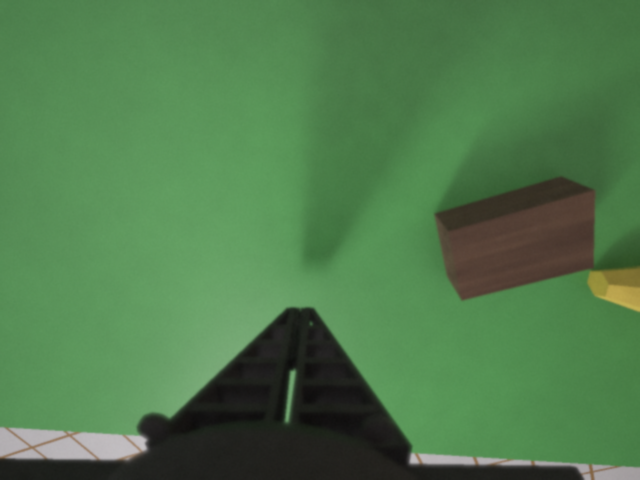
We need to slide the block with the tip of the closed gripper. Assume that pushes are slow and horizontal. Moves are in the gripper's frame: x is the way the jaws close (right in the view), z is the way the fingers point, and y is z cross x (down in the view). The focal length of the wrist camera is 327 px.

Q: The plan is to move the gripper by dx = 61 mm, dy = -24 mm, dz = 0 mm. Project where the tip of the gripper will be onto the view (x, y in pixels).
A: (502, 245)

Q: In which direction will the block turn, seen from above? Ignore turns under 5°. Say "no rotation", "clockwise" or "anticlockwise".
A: no rotation

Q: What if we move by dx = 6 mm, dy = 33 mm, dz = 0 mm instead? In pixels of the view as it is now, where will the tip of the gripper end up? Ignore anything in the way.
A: (320, 381)
